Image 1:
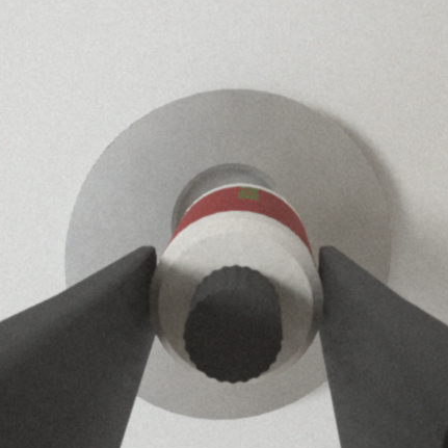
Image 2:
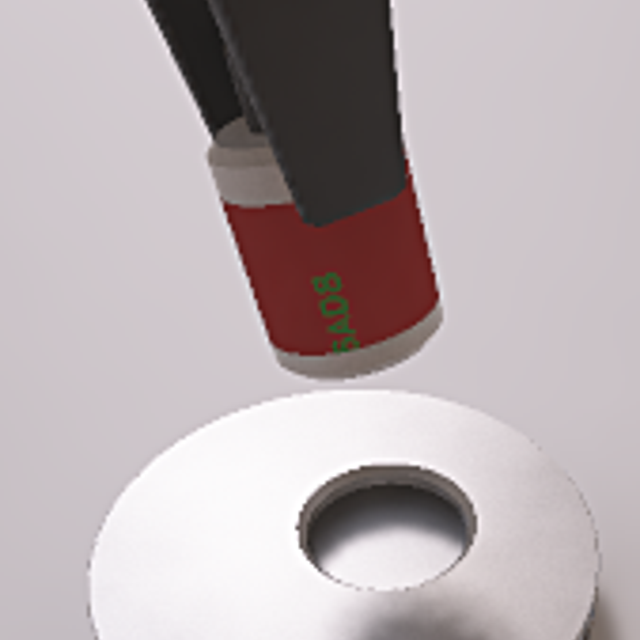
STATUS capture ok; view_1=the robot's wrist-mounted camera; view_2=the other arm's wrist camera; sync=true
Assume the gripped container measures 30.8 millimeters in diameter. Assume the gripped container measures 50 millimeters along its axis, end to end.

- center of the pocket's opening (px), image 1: [232, 224]
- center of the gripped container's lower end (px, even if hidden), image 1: [241, 246]
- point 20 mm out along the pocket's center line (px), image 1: [248, 234]
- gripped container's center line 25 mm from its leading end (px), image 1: [238, 282]
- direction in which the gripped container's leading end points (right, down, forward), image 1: [0.00, -0.15, 0.99]
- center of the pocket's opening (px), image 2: [386, 523]
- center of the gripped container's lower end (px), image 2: [361, 342]
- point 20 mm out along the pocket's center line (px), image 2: [380, 447]
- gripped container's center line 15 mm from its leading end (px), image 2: [338, 261]
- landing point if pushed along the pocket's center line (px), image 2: [376, 503]
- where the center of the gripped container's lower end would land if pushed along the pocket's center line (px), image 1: [211, 222]
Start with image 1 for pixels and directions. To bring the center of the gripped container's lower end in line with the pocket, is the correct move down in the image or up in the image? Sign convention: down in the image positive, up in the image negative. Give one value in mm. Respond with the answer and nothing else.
0.7
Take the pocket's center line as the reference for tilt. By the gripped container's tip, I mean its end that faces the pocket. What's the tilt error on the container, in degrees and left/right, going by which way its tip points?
15° right
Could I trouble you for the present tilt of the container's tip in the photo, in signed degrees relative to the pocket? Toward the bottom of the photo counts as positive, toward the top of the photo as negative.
-5°
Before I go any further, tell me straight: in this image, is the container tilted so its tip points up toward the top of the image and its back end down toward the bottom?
Yes
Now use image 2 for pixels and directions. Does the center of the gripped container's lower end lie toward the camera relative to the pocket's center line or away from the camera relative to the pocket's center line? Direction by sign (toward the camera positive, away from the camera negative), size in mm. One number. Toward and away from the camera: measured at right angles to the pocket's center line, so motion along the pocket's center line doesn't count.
-6.1
